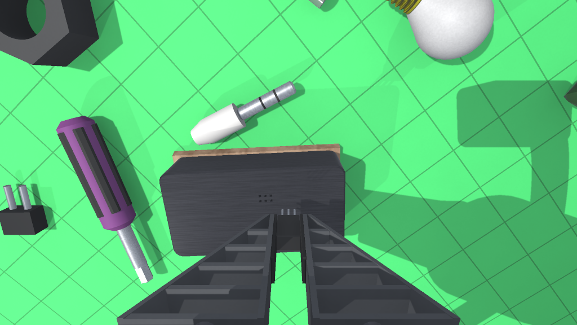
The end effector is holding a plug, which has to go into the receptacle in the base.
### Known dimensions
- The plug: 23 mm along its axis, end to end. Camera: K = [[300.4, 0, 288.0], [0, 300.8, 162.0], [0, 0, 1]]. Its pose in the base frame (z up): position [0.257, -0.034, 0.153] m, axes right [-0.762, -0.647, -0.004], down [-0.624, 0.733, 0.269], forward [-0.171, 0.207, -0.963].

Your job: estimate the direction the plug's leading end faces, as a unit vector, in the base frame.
[0.05, -0.05, -1.00]

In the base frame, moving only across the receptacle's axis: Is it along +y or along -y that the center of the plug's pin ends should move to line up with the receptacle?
+y

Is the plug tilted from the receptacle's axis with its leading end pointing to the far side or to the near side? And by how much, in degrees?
0.0 degrees

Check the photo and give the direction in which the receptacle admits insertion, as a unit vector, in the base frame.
[0.05, -0.05, -1.00]

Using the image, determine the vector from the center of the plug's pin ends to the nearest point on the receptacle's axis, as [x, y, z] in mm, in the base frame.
[8.8, 5.9, 0.1]

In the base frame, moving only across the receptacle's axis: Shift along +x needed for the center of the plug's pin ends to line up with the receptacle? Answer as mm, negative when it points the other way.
+8.8

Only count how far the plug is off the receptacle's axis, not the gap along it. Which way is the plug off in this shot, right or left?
It's off to the right.

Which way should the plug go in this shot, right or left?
It should go left.
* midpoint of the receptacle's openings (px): [265, 198]
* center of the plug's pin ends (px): [288, 212]
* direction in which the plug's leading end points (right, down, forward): [0.00, -0.34, 0.94]
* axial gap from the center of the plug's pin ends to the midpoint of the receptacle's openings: 10.6 mm
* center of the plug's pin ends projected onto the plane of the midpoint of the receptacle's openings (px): [288, 200]
